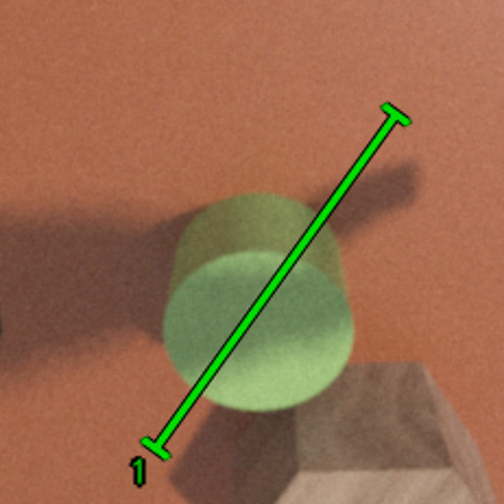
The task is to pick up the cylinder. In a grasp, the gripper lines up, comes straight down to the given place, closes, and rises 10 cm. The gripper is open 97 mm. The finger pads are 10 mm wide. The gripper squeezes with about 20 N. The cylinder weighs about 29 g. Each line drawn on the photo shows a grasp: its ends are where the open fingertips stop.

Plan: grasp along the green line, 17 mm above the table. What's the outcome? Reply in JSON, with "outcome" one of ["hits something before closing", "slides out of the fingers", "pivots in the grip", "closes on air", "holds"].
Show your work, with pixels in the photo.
Open fingertips: (155, 448) and (396, 114)
Way in: clear.
The fingers overlap it by 10 mm from their tips.
Width at the pads: 38 mm
Once gripped, the pads press on it head-on.
Weight: about 29 g
Center of mass: (258, 299), 0 mm horizontally from the middle of where it's gripped
The pads can hold that.
Answer: {"outcome": "holds"}
